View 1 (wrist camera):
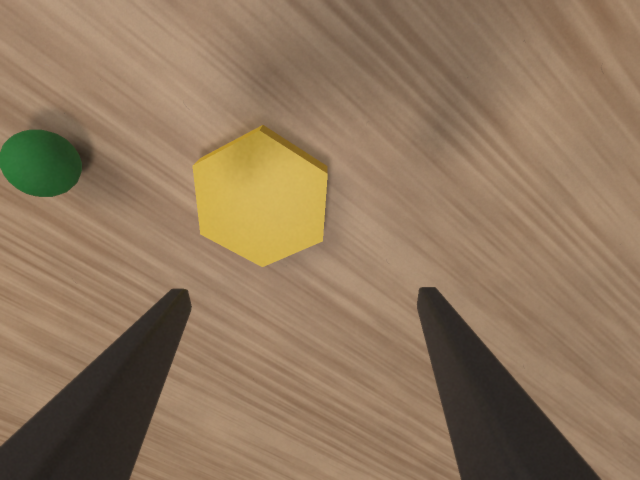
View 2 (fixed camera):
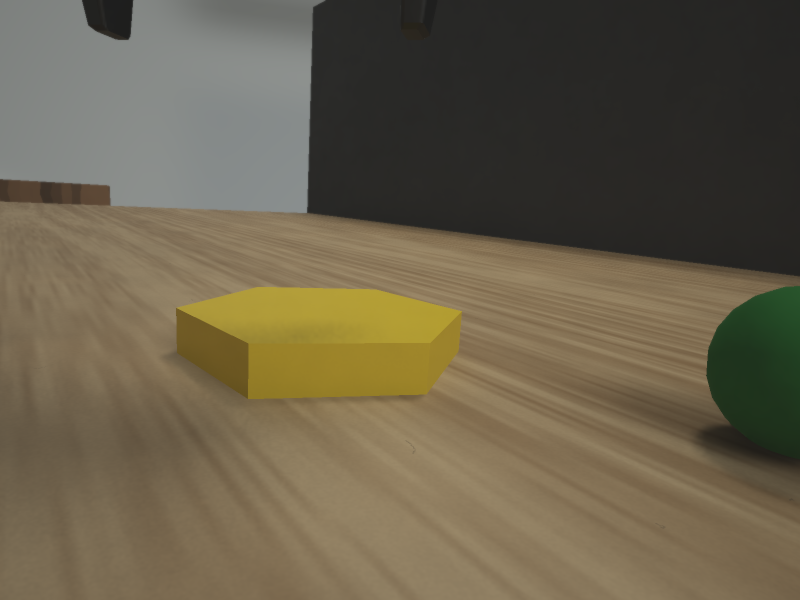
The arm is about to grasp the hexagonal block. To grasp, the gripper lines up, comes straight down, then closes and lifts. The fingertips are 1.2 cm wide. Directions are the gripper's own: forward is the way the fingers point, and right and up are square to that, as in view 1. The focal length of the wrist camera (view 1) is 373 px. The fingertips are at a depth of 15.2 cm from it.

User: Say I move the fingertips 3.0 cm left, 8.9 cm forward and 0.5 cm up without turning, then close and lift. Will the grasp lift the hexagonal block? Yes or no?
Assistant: Yes
